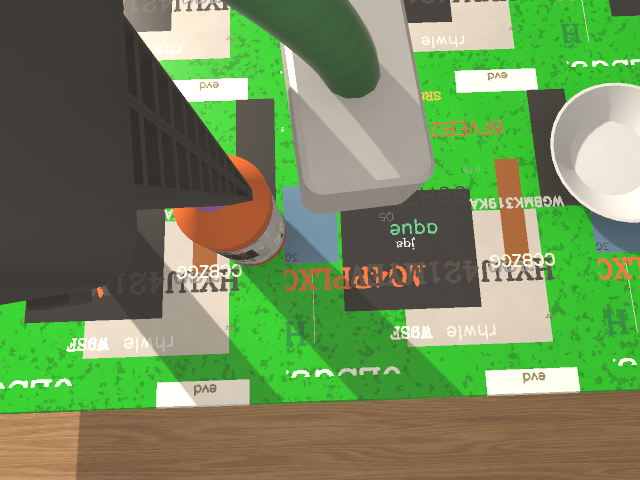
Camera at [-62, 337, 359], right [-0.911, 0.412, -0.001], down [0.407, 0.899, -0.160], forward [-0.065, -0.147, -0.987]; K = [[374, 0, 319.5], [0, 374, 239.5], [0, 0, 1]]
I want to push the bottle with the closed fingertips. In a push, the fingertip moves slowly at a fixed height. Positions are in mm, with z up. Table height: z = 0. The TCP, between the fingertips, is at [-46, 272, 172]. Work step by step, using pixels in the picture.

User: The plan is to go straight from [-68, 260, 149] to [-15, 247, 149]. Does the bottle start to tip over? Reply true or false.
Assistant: Center of mass: [237, 217]
Path: [276, 175] to [184, 190]
The push is 149 mm up, and the edge of the base is 32 mm past the center of mass.
Tipping takes table friction over about 0.2, and most tables have more.
Answer: true
